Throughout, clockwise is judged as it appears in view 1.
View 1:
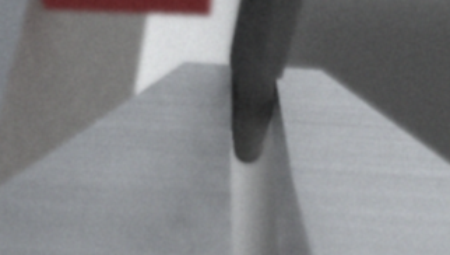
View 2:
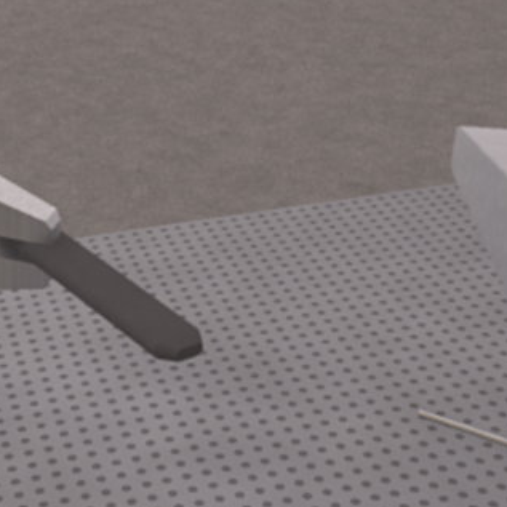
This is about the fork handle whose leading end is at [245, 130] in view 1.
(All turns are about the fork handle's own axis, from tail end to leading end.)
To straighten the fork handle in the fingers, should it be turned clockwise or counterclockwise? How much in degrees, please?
clockwise, 8.1°
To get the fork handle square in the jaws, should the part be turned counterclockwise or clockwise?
clockwise
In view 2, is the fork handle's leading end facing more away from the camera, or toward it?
toward
